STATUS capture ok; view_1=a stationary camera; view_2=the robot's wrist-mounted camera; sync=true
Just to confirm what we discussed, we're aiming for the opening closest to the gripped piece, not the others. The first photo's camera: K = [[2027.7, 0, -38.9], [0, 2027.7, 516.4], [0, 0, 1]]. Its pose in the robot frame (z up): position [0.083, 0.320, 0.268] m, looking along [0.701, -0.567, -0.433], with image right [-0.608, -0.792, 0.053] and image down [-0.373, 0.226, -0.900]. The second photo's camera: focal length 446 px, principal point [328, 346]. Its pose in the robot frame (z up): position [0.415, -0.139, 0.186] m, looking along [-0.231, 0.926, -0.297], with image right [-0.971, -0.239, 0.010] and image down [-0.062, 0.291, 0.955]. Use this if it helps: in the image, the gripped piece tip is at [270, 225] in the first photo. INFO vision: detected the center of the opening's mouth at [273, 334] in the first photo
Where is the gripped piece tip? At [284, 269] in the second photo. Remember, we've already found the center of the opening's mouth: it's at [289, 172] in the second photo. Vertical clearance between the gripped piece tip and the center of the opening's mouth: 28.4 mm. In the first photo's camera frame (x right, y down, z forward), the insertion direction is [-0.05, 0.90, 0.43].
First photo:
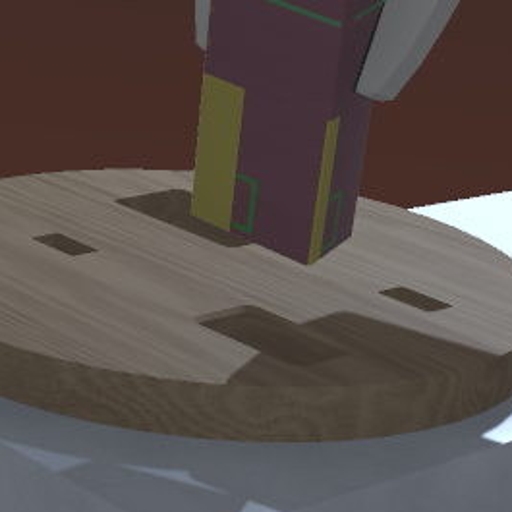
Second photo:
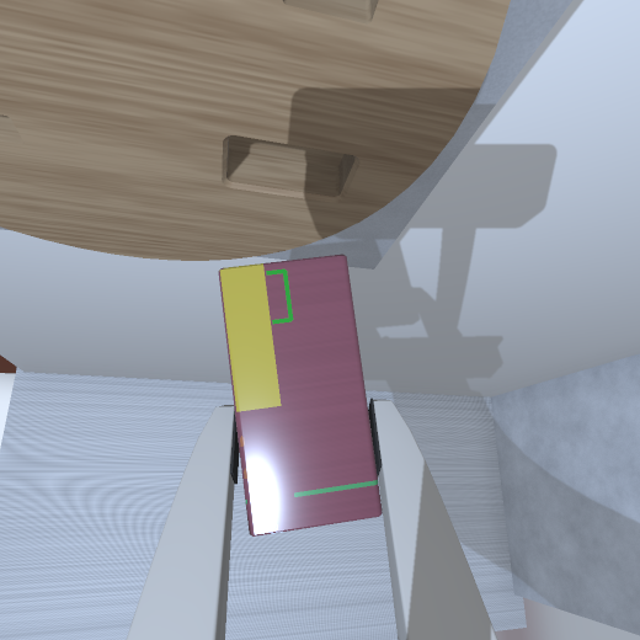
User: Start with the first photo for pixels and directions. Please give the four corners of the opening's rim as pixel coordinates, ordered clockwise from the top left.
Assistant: [193, 319], [250, 305], [354, 350], [297, 365]
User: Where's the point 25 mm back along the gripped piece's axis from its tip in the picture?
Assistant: [281, 131]
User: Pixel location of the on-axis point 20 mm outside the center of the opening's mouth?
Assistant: [283, 256]
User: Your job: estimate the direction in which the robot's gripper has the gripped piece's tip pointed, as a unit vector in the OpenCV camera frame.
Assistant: [-0.01, 0.76, 0.65]
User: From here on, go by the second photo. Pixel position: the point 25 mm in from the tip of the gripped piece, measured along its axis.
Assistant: [295, 356]
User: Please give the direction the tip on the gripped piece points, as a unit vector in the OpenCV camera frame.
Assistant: [-0.13, -0.99, 0.07]
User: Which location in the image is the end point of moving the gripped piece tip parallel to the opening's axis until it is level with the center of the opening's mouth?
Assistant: [285, 184]
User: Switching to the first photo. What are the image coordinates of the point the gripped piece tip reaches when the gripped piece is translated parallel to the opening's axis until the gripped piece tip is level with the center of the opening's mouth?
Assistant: [256, 338]
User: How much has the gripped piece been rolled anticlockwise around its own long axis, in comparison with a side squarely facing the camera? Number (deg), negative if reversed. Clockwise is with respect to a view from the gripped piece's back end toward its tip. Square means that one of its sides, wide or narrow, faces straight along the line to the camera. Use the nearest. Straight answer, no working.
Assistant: -31.2
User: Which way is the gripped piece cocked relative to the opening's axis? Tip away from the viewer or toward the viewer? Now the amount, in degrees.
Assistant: 14.9° away
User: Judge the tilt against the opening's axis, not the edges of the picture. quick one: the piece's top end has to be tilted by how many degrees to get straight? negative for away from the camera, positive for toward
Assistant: -14.9°
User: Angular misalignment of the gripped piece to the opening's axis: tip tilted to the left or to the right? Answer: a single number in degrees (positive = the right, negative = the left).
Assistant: 0.0
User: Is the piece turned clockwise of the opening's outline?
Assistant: No.
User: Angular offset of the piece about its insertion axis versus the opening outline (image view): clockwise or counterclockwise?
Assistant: counterclockwise
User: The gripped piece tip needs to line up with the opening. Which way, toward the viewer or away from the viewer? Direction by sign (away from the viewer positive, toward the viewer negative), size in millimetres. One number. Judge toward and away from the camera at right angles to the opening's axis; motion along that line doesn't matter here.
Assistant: 4.2
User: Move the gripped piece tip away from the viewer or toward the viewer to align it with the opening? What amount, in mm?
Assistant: 4.2 mm away
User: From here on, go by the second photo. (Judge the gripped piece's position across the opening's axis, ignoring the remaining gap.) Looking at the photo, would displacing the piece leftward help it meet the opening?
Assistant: No
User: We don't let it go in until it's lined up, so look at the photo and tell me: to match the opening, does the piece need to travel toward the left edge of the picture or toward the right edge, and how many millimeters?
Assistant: Toward the right edge, 0.9 mm
